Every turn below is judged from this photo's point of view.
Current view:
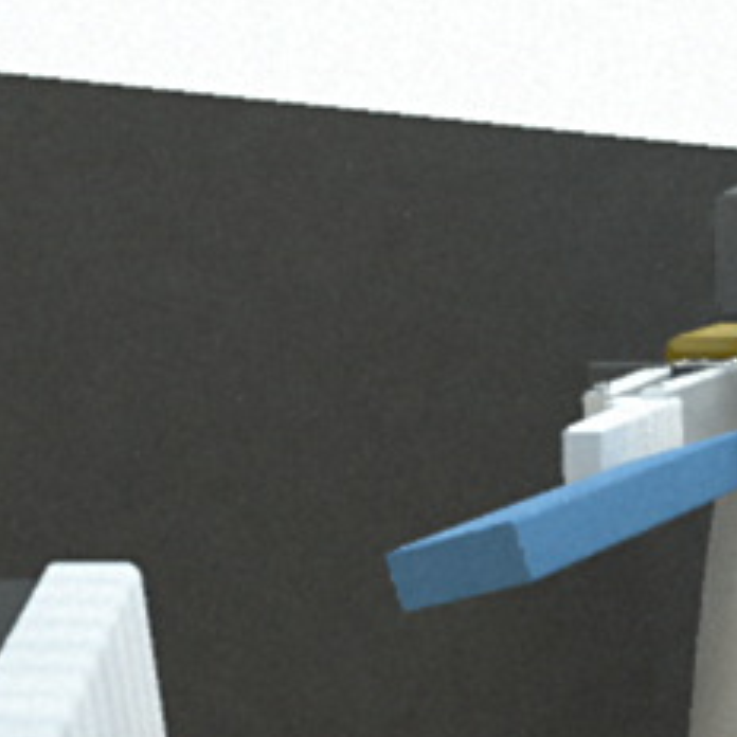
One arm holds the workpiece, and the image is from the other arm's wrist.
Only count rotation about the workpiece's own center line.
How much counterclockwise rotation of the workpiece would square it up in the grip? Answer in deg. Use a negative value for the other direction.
-17
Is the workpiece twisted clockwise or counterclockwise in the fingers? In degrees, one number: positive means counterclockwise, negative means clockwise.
17
